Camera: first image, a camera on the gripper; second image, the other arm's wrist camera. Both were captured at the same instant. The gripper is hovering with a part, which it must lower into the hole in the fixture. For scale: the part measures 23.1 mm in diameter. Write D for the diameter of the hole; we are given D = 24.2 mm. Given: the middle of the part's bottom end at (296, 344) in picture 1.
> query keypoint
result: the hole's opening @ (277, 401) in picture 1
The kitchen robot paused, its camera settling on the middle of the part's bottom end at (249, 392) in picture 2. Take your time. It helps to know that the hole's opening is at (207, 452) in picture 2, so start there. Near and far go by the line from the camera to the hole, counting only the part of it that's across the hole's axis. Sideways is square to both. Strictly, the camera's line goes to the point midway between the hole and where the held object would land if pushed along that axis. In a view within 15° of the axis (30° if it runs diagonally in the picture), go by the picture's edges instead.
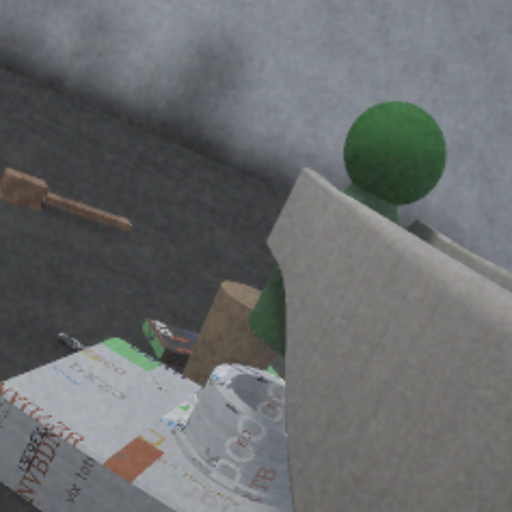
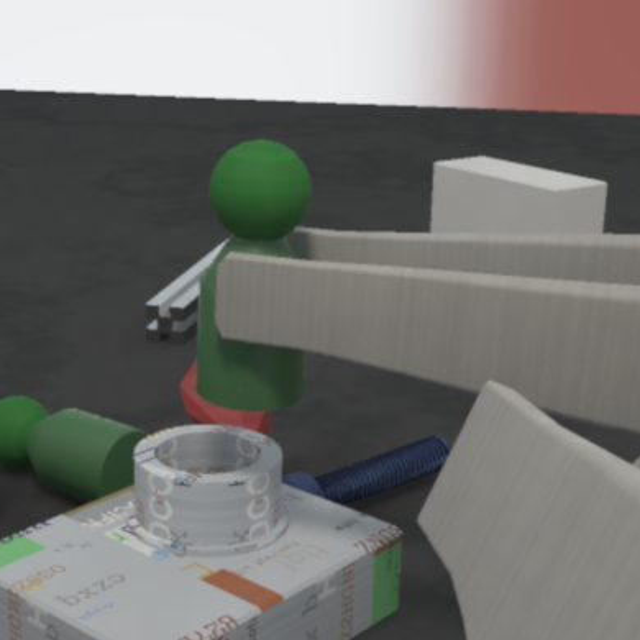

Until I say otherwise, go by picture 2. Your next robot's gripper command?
Swing the part's upper end 2° to the left, pivoting on its bottom. Move the part 9.0 mm to the left and 10.2 mm further from the camera. Then slide it straight in.
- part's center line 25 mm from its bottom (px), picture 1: (353, 238)
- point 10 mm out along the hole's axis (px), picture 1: (297, 365)
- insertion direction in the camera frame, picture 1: [-0.40, 0.91, 0.10]
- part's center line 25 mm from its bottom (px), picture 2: (255, 280)
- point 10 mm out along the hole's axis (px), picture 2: (207, 410)
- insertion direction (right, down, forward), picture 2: [0.01, 0.95, 0.30]
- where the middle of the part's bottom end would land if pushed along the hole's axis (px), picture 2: (248, 471)
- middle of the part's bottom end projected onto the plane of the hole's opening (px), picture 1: (258, 415)
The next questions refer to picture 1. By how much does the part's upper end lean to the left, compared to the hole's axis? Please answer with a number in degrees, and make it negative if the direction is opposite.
-1
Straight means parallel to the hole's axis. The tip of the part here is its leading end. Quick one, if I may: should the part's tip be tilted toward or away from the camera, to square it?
Toward
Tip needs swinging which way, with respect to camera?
Toward the camera.
